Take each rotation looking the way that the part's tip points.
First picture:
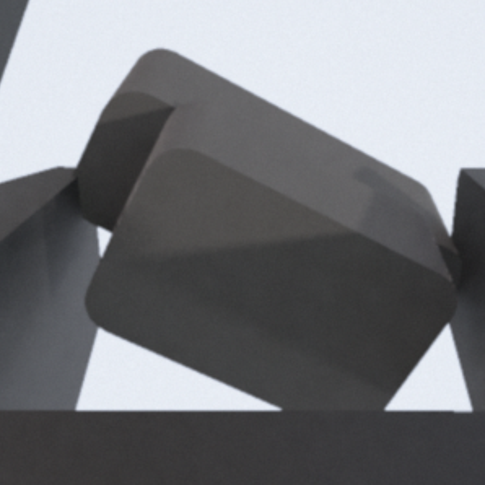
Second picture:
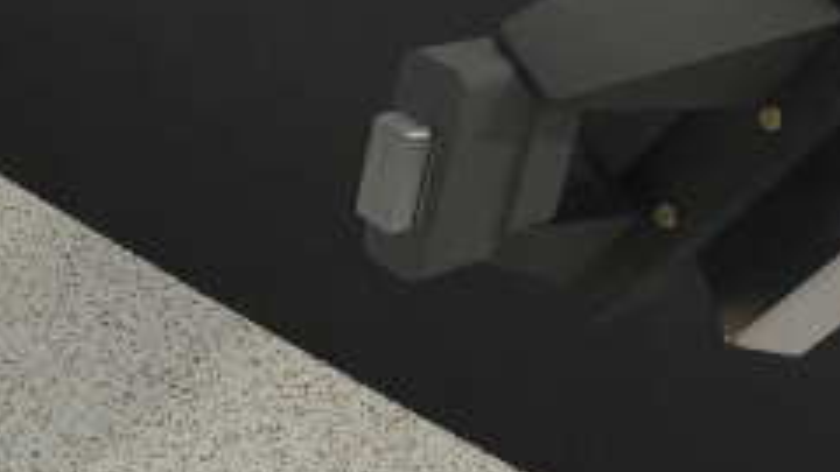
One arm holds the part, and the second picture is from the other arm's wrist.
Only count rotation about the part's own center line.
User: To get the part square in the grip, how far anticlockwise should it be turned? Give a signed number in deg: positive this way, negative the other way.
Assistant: +28
